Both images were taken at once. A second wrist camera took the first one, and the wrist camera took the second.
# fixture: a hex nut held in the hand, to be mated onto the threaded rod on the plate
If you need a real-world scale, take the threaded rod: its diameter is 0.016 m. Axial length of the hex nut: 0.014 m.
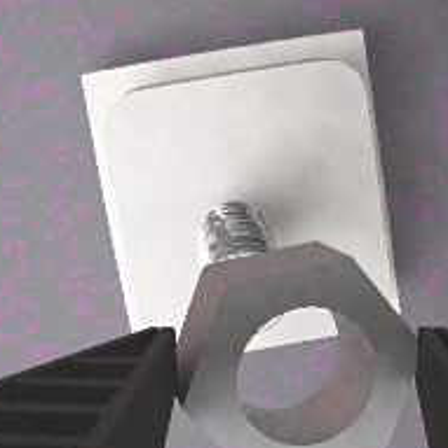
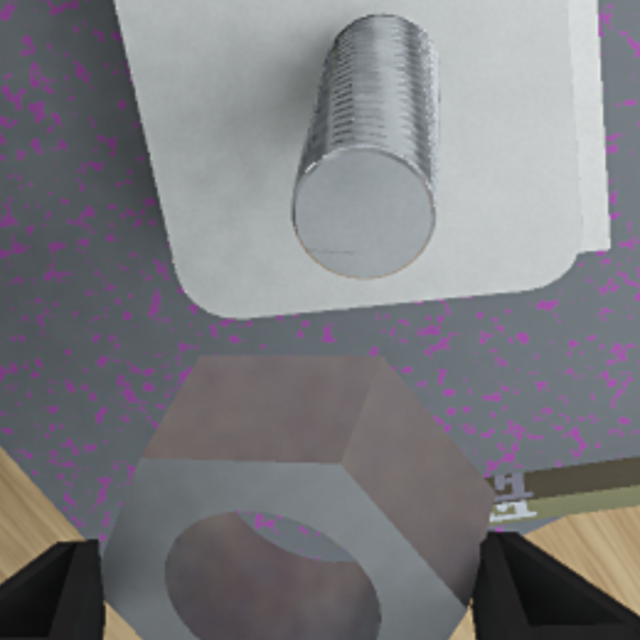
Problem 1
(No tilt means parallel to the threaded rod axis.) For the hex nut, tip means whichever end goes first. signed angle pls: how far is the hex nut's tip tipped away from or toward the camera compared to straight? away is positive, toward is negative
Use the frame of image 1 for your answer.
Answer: +2°
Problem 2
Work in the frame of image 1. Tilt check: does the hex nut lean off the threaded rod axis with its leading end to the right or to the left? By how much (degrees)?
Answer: Left, 11°
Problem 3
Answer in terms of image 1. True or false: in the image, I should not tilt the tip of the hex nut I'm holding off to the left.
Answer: True
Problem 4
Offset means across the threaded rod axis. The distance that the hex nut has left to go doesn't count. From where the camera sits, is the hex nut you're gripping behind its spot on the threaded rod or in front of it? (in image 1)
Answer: In front
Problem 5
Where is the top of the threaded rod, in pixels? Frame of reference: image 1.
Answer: [246, 294]
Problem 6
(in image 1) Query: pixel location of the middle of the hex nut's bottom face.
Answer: [276, 347]
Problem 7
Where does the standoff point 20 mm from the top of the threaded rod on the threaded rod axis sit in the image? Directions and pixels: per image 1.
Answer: [254, 330]
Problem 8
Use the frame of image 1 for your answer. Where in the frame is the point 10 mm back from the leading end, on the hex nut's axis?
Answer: [299, 369]
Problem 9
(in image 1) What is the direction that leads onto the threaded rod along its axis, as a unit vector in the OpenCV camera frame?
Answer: [-0.11, -0.25, 0.96]
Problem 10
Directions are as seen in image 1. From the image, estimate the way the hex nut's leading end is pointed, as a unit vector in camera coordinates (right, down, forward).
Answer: [-0.28, -0.16, 0.94]
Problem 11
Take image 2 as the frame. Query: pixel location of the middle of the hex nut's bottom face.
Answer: [317, 484]
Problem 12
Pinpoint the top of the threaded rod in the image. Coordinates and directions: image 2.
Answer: [363, 216]
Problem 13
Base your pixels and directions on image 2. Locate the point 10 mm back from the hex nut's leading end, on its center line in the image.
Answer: [284, 566]
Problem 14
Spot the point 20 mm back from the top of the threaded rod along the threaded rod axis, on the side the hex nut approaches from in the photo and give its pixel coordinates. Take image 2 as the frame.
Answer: [351, 304]
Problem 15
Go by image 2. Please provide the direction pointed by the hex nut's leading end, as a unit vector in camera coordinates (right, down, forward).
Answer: [0.26, -0.56, 0.79]
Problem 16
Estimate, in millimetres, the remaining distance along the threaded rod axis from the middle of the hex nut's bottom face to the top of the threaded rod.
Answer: 42 mm
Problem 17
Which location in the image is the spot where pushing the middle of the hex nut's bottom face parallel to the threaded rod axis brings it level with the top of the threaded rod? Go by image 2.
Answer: [349, 259]
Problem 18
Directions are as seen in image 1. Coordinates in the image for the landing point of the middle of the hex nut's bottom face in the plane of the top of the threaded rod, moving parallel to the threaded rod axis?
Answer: [254, 266]
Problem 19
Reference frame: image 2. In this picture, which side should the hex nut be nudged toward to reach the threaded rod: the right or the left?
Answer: It should be nudged toward the right.
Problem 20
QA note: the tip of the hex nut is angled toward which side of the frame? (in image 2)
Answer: Right
